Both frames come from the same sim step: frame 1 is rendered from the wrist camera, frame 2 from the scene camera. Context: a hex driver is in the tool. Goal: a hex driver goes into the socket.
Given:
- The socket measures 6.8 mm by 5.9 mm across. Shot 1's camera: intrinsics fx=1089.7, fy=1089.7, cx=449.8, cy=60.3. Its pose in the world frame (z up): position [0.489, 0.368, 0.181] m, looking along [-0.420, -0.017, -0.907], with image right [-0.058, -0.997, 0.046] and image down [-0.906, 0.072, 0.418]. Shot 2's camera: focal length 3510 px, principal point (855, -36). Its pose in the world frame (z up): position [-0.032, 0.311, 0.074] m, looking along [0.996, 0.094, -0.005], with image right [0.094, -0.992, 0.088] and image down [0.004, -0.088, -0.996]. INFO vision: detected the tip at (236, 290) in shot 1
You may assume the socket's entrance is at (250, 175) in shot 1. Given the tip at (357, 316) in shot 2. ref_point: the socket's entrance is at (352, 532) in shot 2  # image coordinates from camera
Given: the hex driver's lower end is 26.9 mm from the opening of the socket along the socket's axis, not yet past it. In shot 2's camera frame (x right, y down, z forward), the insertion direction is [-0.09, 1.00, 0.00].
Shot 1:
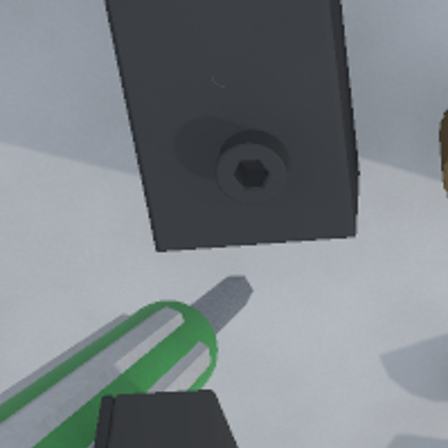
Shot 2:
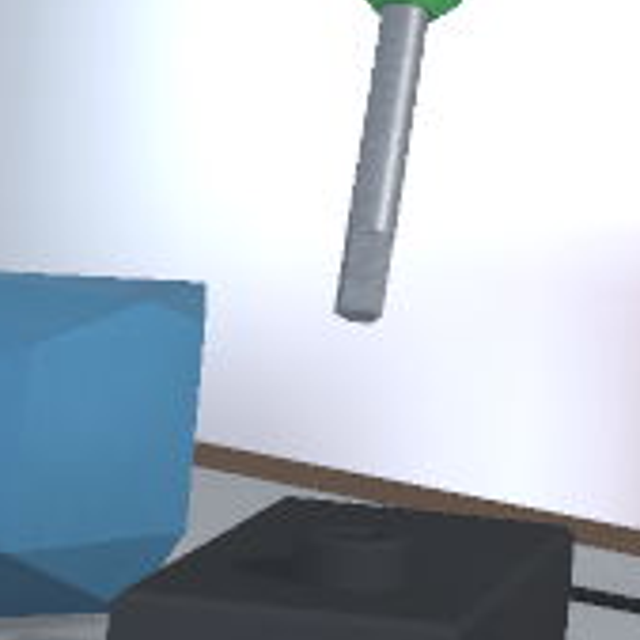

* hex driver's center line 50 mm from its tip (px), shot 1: (152, 364)
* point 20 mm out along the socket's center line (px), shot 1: (236, 234)
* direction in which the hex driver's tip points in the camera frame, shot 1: [0.02, 0.02, 1.00]
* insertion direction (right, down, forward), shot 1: [-0.05, -0.42, 0.91]
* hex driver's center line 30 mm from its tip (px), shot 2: (393, 86)
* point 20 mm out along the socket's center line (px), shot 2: (367, 367)
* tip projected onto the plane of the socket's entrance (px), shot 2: (337, 542)
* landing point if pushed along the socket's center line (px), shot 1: (255, 206)
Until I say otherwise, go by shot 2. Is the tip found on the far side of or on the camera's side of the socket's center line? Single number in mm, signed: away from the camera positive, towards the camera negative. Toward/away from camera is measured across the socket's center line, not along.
-7
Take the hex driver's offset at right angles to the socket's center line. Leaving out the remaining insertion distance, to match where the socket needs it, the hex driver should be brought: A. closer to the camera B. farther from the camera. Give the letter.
B
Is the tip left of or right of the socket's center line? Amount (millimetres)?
left, 2 mm
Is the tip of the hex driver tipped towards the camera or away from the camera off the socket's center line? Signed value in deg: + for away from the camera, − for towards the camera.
-26
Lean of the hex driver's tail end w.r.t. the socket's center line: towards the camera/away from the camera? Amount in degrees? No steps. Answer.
away, 26°
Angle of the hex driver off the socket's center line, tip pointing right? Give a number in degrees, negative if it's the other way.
-4
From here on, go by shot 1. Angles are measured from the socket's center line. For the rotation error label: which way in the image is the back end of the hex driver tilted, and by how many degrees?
Left, 10°
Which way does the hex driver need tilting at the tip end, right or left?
Left
